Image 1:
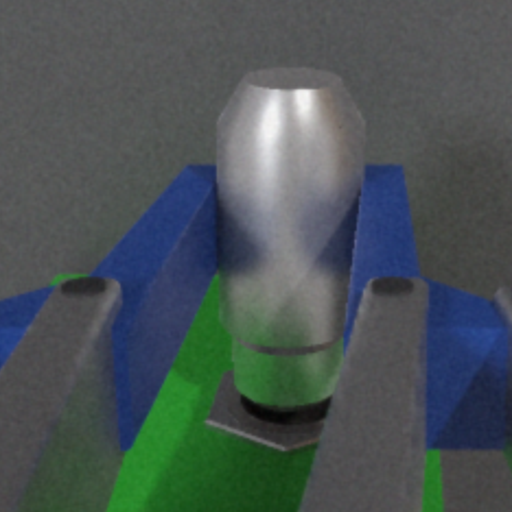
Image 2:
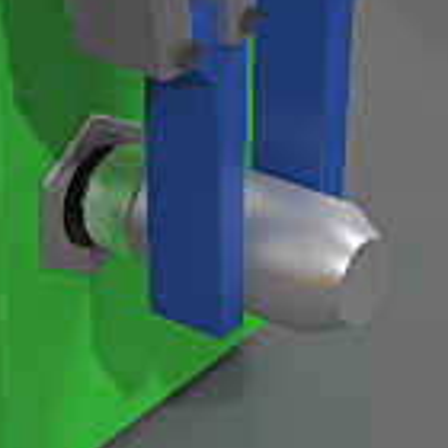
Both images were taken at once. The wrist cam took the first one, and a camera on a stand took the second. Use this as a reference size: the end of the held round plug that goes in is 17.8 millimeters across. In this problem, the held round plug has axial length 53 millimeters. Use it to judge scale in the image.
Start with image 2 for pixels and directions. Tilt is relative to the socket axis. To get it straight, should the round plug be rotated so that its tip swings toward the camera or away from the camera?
Toward the camera
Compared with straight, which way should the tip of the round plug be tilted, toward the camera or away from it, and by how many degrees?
Toward the camera, 2°
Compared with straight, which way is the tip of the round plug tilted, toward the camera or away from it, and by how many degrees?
Away from the camera, 2°
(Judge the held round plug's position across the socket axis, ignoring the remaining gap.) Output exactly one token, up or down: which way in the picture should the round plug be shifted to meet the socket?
down
